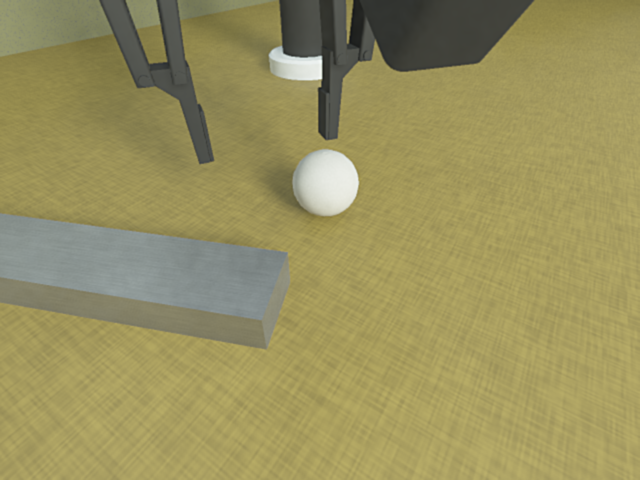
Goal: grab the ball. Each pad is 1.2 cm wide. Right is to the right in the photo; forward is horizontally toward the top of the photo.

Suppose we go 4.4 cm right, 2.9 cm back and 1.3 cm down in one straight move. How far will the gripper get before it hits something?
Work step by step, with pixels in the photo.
Path of the gripper's tip: (269, 146) to (346, 193)
Height above the table: 3.9 cm to 2.6 cm
Nothing is in the way.
Answer: All the way
